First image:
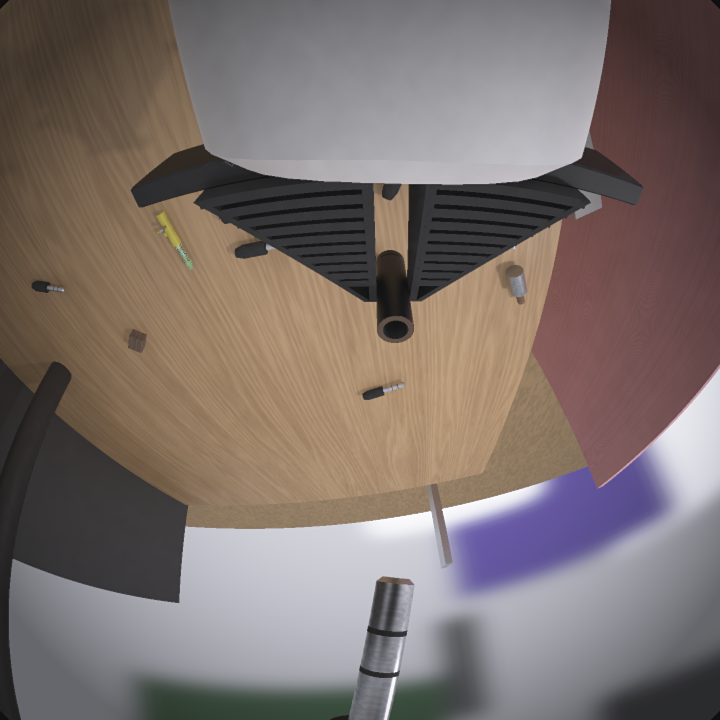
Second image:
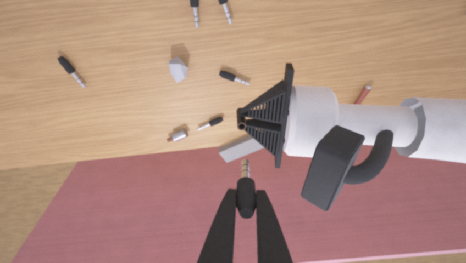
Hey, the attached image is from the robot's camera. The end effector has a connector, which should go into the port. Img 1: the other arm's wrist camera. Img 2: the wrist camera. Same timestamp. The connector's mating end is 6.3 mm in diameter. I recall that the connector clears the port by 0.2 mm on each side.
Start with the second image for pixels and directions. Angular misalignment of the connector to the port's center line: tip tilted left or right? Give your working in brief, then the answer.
Tip at (245, 161)
50 mm back along its center line: (246, 204)
If it were straight, that would be at (250, 212)
The difference has a component of 2.9 px left
At about 1.58 px/mm, that's 2.9 / 1.58 = 1.8 mm
Its back end leans asin(1.8 / 50) = 2° that way, so its tip points right
=> Right

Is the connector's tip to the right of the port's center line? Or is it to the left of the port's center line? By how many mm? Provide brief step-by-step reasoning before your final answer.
Tip at (245, 161), port at (241, 126)
Gap along the axis ≈ 57.8 mm
Pushed straight in, it lands at (242, 125)
Its miss has a component of 0.3 px right
Scale that way ≈ 0.97 px/mm
Offset = 0.3 / 0.97 = 0.3 mm
=> Right, 0.3 mm

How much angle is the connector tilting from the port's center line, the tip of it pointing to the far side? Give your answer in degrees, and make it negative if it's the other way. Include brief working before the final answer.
If it were straight, the connector would be seen about 40° from end-on
It's seen about 32° from end-on
Its back end leans 40 - 32 = 8° to the near side, so its tip points to the far side
=> 8
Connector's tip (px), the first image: (396, 577)
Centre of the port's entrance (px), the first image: (395, 329)
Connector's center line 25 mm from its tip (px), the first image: (371, 708)
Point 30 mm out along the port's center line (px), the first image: (401, 434)
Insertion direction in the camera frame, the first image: [0.03, -0.75, 0.66]
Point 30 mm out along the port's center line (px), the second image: (243, 143)
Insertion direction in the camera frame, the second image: [-0.01, -0.53, 0.85]
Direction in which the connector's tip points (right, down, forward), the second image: [0.04, -0.41, 0.91]
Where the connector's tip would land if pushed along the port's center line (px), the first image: (389, 329)
